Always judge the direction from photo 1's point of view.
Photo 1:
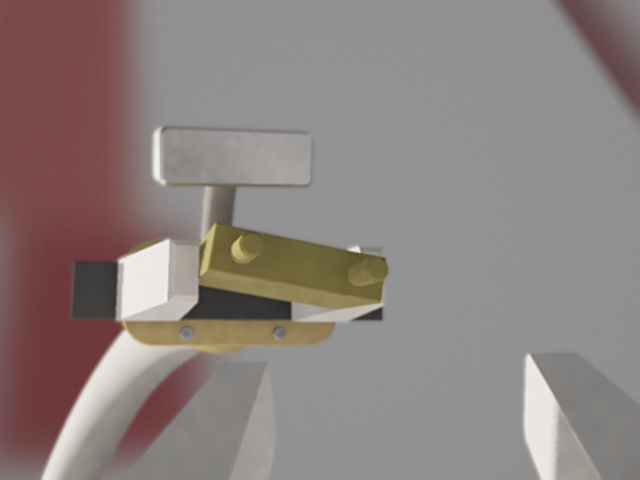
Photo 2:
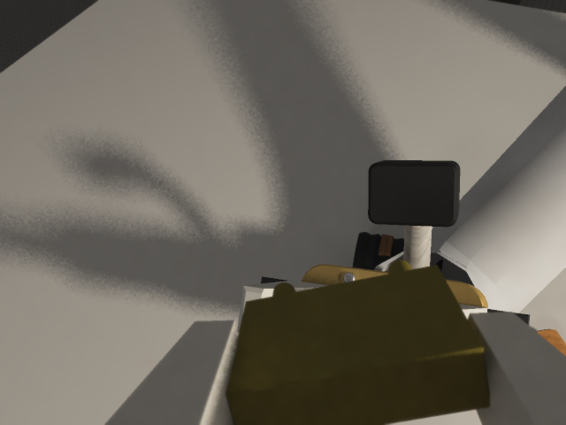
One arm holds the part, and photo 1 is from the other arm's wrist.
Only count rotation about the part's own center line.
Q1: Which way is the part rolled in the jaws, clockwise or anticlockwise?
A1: clockwise
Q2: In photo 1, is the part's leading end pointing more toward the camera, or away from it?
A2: toward
